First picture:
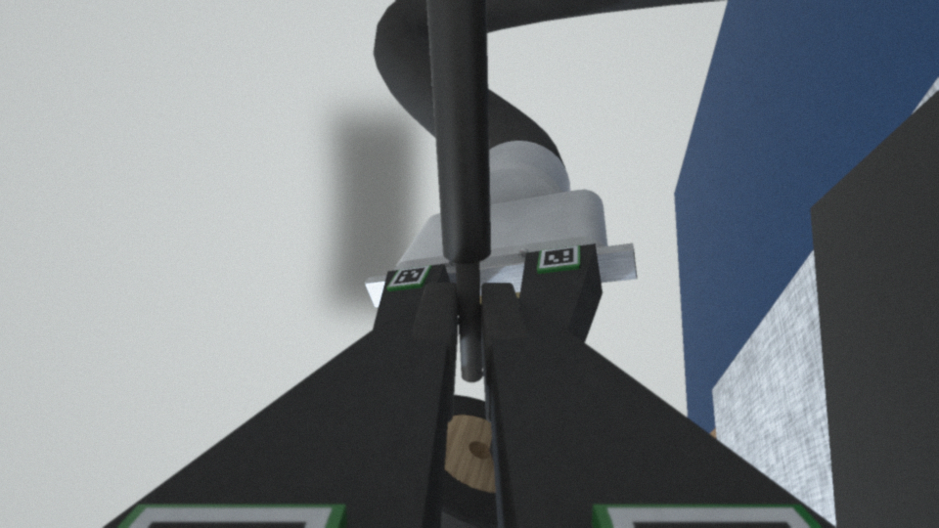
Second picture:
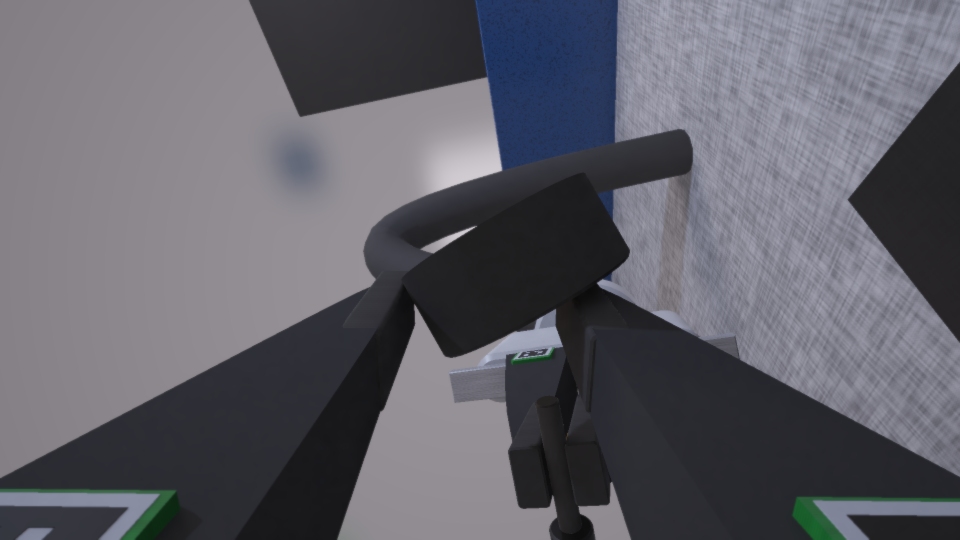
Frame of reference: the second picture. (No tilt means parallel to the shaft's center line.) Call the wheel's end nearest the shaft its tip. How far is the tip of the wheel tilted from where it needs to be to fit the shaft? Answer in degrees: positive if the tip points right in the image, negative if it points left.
+19°
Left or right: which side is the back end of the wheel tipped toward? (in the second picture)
Left
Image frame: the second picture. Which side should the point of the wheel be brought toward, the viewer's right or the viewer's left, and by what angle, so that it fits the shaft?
The viewer's left, 19°
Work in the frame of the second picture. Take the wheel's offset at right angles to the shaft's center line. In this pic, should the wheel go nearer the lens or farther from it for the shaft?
Nearer
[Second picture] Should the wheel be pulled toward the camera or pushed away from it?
pulled
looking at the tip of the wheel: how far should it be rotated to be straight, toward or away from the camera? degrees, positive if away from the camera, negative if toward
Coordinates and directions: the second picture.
+9°
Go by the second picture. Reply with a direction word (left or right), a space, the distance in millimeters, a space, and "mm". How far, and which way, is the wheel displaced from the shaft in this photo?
right 1.9 mm
